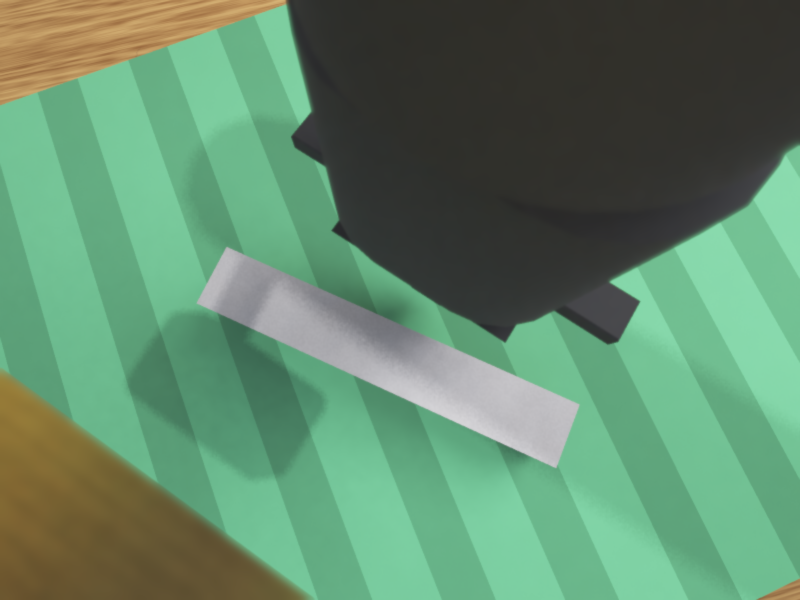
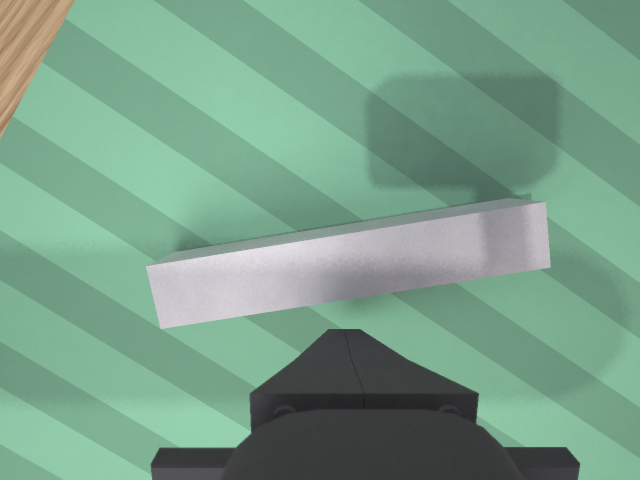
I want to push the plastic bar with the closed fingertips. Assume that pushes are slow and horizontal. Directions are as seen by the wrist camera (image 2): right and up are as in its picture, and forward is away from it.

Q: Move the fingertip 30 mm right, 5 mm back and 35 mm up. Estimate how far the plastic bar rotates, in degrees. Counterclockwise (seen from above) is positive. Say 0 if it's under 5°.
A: 12
